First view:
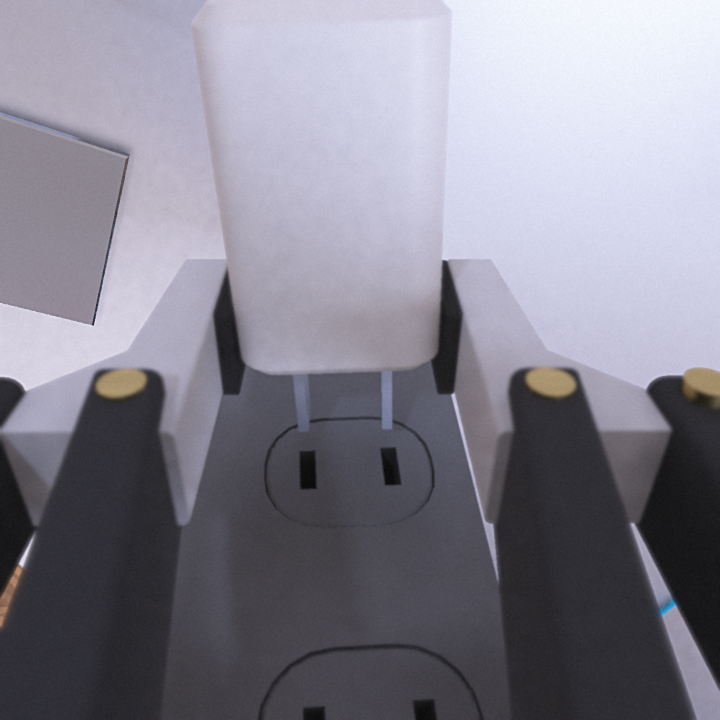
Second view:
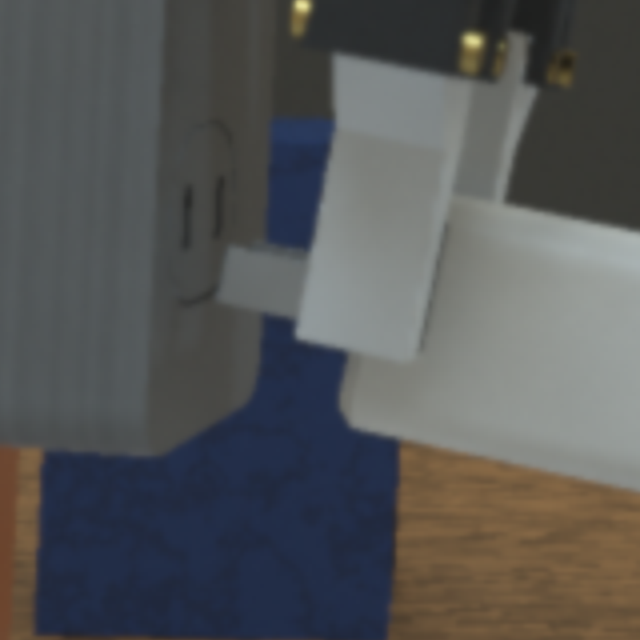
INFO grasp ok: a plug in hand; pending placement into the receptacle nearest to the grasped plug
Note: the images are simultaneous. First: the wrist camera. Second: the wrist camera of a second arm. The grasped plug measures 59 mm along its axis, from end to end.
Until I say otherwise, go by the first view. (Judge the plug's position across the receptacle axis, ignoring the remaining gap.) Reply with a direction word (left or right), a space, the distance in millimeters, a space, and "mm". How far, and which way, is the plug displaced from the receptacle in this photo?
left 1 mm

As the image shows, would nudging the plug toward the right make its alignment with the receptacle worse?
No

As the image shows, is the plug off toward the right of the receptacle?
No

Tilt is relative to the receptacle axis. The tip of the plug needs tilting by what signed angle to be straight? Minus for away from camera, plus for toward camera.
-8.9°

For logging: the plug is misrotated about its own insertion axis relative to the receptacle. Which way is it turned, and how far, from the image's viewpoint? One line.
clockwise 3.4 degrees

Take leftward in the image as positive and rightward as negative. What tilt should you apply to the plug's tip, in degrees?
3.1°

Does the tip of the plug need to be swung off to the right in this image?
No.

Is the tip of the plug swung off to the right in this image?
Yes.

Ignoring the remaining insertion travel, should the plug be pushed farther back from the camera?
No.
